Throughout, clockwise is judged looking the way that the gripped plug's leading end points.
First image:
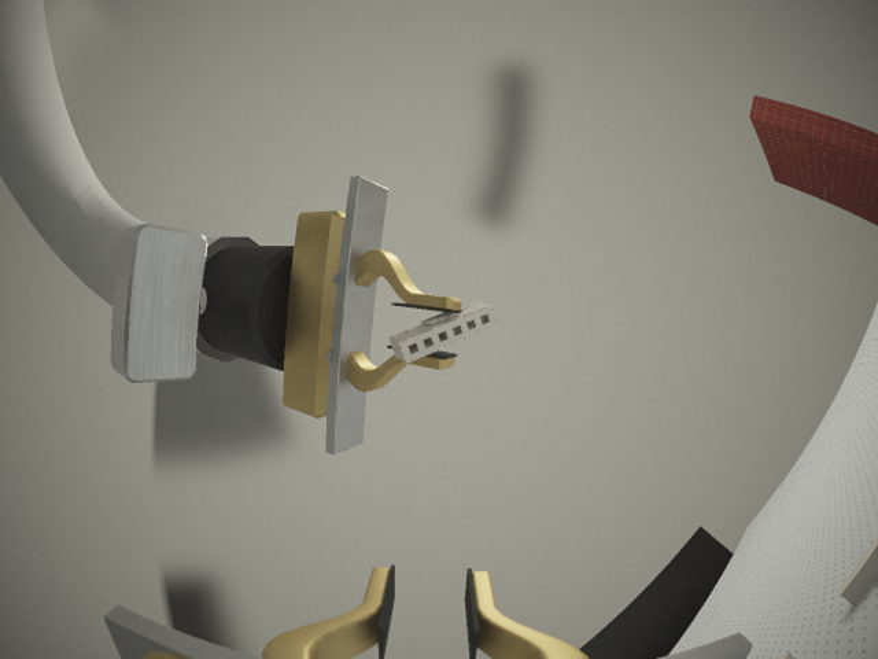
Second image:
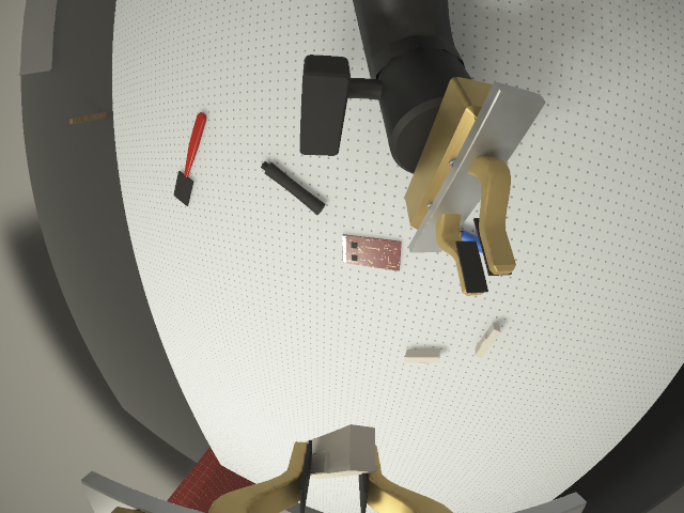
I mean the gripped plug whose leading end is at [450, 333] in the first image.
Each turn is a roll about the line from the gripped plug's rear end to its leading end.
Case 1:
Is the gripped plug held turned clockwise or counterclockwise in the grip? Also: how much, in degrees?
clockwise, 26.0°
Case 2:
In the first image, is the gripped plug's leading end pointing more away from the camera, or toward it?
toward
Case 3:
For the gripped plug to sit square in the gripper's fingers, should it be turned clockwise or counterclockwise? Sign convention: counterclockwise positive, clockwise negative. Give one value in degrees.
26.0
